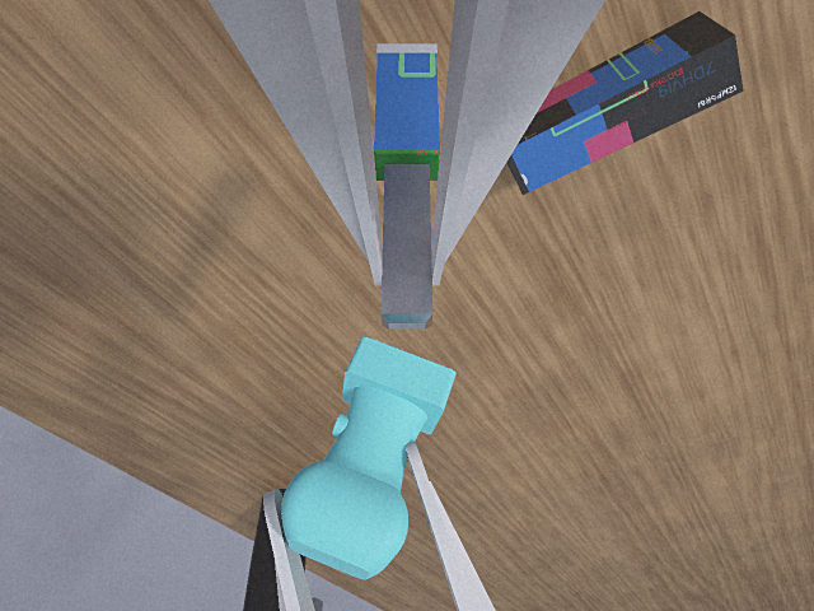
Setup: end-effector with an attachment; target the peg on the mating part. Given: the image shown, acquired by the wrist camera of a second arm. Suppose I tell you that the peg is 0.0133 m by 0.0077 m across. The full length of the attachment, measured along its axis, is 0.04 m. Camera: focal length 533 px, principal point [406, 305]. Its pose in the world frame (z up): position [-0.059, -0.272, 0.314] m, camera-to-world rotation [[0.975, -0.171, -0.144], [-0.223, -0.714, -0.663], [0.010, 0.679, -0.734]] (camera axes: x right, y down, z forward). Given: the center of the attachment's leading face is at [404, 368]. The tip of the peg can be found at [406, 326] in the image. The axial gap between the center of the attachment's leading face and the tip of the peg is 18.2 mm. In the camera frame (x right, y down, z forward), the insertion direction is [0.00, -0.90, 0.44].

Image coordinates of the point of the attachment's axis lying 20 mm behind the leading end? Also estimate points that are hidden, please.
[370, 454]
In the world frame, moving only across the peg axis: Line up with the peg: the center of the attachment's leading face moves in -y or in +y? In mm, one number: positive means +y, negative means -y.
-17
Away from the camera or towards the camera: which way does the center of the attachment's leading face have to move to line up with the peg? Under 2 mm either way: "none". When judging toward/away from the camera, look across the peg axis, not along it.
away
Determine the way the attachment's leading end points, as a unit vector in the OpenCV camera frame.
[0.33, -0.76, 0.56]
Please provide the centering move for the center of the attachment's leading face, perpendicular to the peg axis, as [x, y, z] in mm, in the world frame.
[-3.3, -17.4, -6.9]
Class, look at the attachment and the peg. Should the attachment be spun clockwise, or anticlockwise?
anticlockwise
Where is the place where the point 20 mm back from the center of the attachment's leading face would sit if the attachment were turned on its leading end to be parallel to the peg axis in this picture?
[404, 464]
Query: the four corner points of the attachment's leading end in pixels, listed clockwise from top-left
[362, 334], [457, 370], [442, 399], [357, 366]
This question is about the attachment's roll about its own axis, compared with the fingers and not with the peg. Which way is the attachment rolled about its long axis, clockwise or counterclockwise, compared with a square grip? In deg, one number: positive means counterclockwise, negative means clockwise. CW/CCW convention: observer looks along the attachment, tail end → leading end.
-15
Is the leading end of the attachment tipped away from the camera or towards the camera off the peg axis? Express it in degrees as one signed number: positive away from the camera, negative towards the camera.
10
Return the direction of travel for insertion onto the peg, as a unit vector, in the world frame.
[0.09, 0.35, -0.93]
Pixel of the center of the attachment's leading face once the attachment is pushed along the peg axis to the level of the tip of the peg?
[404, 292]
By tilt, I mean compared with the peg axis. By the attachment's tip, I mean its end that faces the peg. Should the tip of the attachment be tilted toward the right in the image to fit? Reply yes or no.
no
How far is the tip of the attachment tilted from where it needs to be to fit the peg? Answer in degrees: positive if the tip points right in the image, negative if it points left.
+19°
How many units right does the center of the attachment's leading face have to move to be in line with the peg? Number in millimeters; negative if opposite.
1
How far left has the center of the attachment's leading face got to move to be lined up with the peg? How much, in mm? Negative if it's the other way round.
-1
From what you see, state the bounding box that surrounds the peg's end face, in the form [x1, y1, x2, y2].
[388, 323, 425, 329]
